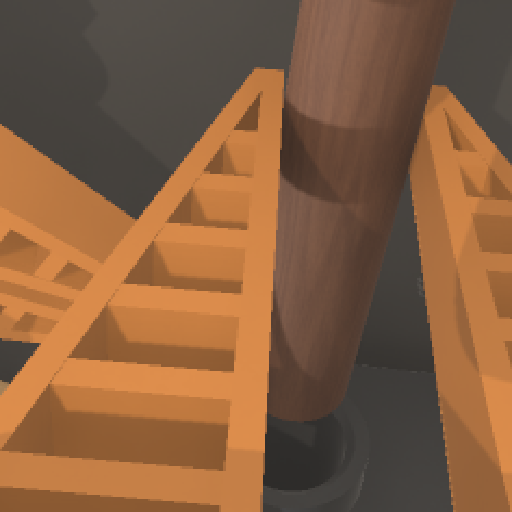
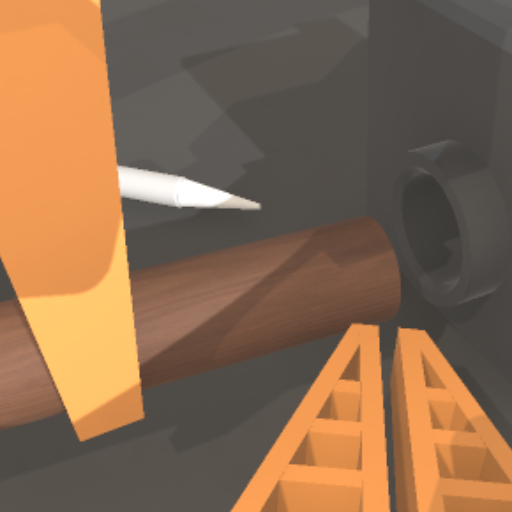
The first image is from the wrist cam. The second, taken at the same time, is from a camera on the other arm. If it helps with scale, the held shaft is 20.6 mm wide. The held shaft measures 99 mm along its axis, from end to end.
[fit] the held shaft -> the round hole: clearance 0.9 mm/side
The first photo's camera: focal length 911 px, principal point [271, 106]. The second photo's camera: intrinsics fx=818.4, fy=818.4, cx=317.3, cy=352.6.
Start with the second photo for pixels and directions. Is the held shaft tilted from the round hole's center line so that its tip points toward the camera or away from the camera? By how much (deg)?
0 deg

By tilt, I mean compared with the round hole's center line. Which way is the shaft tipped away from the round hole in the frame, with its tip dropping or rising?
dropping

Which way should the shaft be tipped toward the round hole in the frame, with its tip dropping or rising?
rising
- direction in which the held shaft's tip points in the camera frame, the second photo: [0.91, -0.27, 0.31]
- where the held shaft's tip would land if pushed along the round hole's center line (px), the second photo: [424, 252]
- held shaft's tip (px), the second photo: [375, 268]

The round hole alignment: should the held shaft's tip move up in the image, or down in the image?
up

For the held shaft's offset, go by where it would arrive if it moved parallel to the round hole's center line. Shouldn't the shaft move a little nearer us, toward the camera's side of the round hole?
Yes
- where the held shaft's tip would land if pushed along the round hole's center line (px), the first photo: [287, 413]
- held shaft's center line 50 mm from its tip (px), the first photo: [339, 166]
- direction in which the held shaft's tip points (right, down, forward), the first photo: [-0.13, 0.81, 0.57]
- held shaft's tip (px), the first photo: [293, 374]
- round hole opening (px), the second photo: [424, 231]
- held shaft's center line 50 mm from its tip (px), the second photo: [118, 335]
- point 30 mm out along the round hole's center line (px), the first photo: [306, 320]
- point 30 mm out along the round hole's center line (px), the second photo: [284, 275]
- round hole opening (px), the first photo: [288, 433]

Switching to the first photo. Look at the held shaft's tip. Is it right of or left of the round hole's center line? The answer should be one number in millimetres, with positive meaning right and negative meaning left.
-0.8
